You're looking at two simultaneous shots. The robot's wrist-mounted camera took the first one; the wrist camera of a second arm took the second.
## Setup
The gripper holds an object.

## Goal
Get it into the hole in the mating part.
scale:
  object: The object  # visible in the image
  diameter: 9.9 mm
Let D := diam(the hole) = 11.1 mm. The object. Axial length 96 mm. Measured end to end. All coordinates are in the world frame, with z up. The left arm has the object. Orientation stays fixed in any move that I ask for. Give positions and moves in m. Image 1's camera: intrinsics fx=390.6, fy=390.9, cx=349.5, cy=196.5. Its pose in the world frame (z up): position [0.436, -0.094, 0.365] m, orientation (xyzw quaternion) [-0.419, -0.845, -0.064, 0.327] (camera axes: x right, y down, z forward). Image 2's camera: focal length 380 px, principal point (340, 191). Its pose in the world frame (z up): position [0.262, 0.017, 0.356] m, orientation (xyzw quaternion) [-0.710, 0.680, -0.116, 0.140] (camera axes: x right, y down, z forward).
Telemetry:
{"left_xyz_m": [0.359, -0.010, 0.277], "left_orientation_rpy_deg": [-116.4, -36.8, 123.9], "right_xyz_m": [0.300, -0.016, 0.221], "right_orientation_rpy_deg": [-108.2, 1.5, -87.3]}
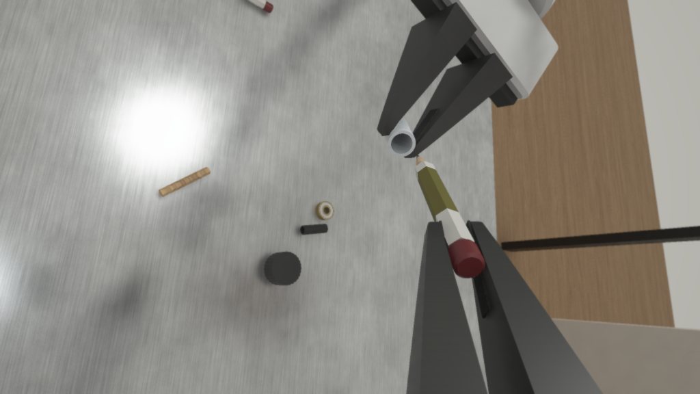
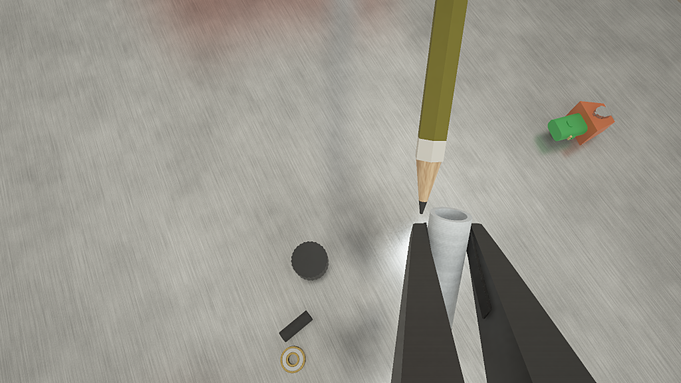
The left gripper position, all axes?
[0.359, -0.010, 0.277]

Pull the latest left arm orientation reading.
[-116.4, -36.8, 123.9]

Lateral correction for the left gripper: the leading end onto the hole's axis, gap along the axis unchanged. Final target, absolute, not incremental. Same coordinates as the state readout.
[0.360, -0.021, 0.275]
